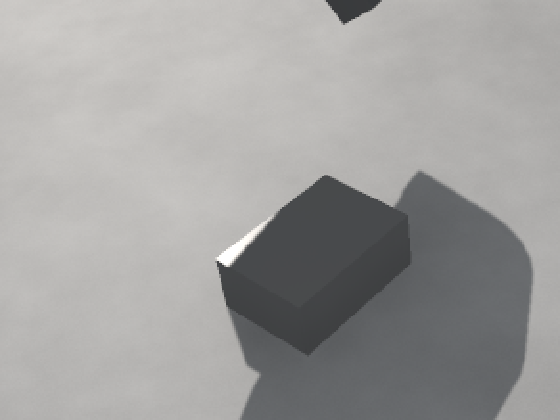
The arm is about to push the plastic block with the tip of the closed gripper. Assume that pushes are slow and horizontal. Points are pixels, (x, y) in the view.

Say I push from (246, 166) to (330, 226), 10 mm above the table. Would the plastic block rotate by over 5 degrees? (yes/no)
yes
